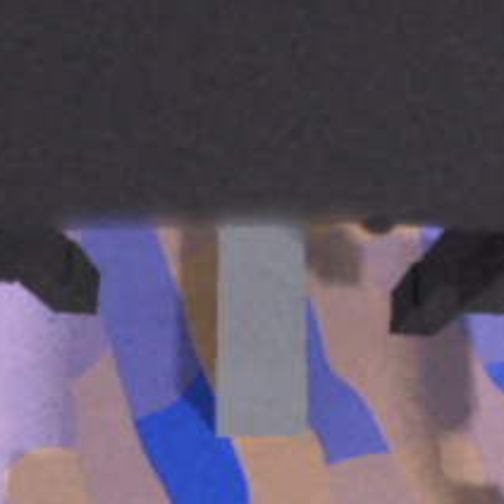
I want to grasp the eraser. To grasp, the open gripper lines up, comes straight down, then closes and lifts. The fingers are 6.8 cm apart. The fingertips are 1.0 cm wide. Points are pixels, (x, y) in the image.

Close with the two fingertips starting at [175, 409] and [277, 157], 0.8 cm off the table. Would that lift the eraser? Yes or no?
No
